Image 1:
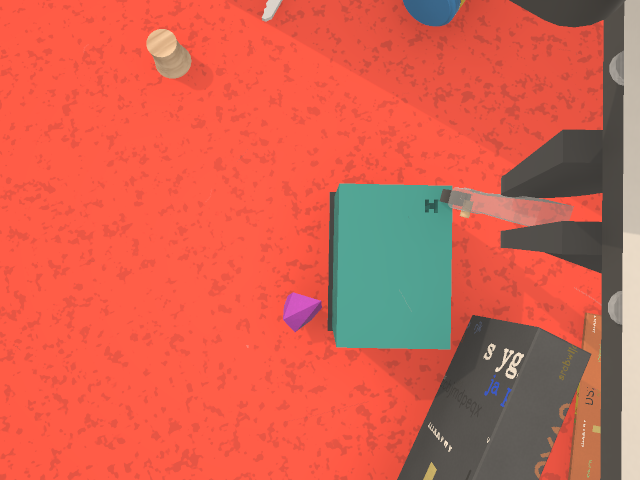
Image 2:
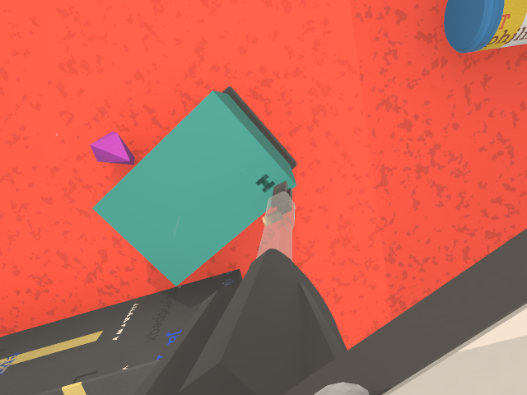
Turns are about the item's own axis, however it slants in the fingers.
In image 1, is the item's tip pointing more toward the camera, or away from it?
away
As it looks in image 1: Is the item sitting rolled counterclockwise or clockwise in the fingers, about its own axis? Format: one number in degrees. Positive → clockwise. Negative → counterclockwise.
11
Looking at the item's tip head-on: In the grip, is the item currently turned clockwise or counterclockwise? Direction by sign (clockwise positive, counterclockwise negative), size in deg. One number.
-11
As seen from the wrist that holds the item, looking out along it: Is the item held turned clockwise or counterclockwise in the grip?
clockwise
